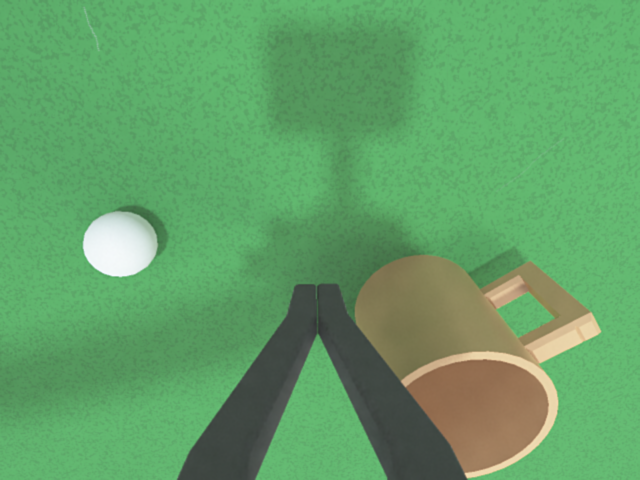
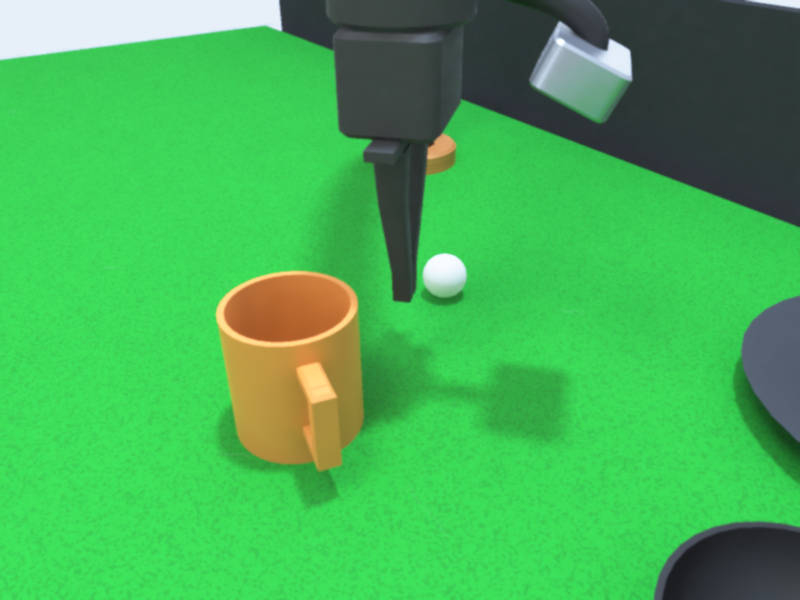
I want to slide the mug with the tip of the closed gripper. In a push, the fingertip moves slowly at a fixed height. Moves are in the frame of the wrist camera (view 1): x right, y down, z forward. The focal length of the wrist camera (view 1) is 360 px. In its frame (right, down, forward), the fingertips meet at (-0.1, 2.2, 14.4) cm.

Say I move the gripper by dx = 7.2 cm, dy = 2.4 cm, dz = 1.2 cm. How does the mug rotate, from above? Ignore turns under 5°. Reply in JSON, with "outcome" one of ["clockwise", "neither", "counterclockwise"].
{"outcome": "clockwise"}

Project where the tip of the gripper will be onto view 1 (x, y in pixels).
(483, 345)

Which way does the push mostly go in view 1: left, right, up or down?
right

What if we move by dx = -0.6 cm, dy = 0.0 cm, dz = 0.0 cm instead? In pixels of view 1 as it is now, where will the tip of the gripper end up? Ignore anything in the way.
(302, 295)

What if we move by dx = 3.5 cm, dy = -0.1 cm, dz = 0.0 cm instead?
(404, 292)

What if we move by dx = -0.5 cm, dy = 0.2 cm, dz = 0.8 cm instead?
(304, 298)

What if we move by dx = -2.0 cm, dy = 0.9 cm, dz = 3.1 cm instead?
(275, 305)

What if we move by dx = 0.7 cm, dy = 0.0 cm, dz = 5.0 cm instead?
(329, 281)

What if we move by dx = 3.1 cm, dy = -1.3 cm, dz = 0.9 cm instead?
(390, 262)

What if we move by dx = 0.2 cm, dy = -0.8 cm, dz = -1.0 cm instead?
(320, 279)
